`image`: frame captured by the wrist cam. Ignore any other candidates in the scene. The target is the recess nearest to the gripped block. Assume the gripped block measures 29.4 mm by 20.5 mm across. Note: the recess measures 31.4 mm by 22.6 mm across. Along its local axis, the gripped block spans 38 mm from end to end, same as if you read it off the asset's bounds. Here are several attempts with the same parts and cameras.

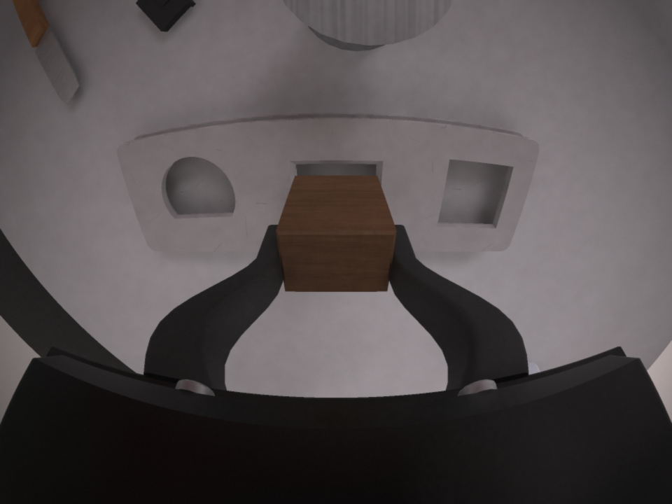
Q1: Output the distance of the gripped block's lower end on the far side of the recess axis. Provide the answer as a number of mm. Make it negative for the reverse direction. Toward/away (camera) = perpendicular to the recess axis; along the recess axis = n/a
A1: 0.0

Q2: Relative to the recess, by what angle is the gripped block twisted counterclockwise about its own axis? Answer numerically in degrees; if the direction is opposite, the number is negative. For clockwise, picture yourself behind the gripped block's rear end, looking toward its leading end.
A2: 0.0

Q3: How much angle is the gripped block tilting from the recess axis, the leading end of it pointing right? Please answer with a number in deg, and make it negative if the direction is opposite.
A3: 0.0

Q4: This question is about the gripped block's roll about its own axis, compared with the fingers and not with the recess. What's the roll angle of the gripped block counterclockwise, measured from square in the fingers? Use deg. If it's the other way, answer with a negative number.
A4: 0.0

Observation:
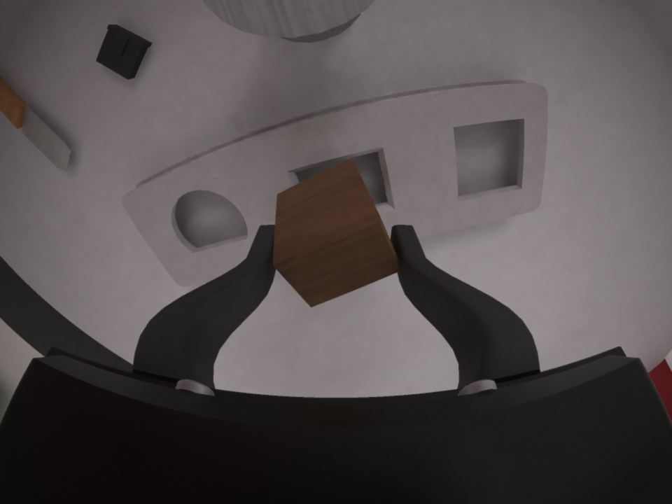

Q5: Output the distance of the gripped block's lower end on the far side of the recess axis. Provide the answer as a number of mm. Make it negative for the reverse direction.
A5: 1.4

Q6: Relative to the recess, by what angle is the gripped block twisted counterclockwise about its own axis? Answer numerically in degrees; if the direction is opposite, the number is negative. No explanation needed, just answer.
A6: 9.7

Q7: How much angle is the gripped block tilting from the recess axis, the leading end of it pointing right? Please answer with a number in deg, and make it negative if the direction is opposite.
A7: -7.3

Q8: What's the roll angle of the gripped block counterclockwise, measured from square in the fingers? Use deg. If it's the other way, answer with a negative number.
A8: 24.6

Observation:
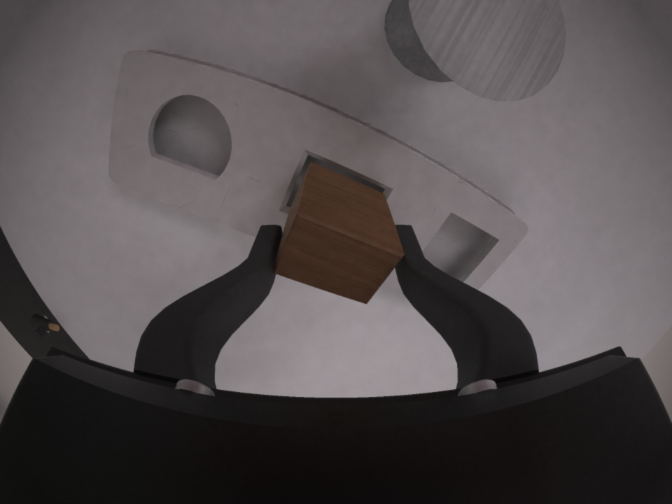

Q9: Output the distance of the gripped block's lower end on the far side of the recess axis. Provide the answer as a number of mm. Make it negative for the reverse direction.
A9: 0.3

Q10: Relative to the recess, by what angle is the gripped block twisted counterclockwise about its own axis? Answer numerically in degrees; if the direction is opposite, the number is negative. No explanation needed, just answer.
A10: 0.0

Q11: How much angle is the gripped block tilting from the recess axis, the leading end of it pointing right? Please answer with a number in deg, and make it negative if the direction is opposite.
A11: 0.0

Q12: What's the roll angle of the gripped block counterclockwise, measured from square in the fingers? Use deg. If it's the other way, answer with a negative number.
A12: -25.0
